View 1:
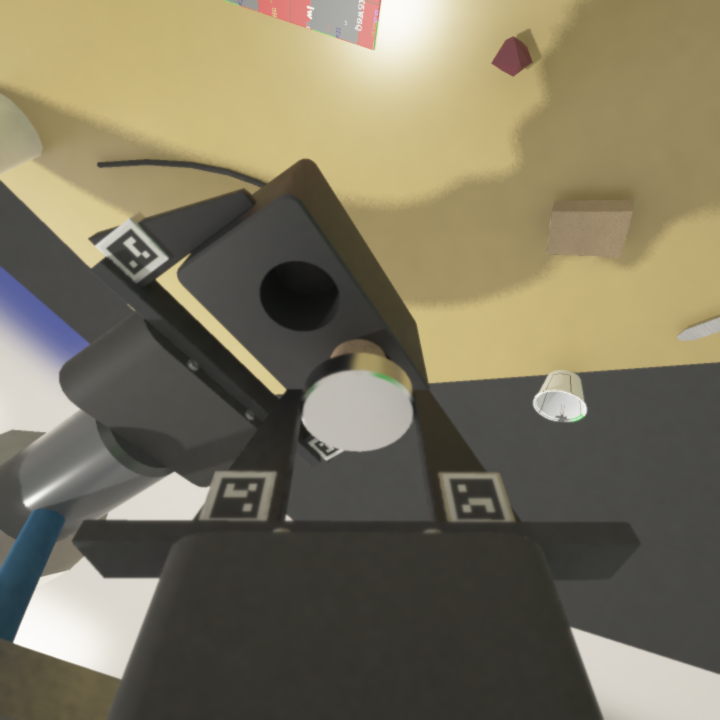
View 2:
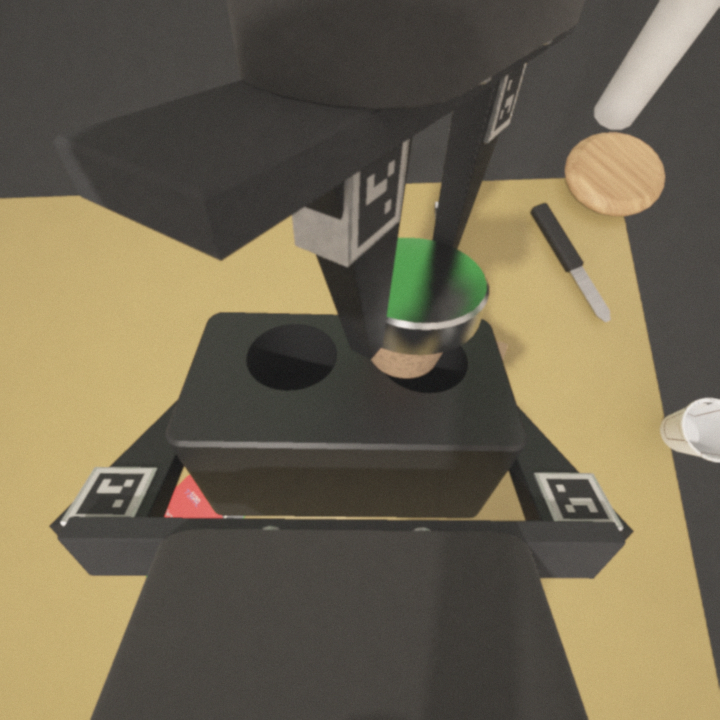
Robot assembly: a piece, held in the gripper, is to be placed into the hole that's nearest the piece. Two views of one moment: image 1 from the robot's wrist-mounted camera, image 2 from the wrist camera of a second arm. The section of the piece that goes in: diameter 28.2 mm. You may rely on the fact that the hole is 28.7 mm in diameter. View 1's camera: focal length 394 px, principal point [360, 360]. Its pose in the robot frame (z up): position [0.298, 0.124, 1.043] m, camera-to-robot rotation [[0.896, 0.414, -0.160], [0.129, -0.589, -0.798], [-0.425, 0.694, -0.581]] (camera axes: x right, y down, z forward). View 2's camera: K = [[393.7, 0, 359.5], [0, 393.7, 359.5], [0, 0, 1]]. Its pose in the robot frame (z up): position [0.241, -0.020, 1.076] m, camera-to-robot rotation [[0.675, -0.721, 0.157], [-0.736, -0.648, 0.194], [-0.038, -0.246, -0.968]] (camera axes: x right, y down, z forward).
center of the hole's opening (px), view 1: [361, 374]
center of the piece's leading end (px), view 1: [358, 362]
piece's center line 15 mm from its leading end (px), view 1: [358, 387]
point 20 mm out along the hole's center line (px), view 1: [361, 408]
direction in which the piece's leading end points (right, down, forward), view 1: [0.00, -0.62, 0.78]
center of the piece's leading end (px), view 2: [403, 351]
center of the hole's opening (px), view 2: [423, 357]
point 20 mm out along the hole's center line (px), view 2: [433, 310]
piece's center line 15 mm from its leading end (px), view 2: [408, 316]
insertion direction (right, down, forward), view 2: [-0.03, 0.66, 0.75]
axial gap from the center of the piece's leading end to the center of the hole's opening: 0 mm
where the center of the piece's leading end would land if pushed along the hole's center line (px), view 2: [403, 351]
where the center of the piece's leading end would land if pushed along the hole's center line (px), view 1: [358, 361]
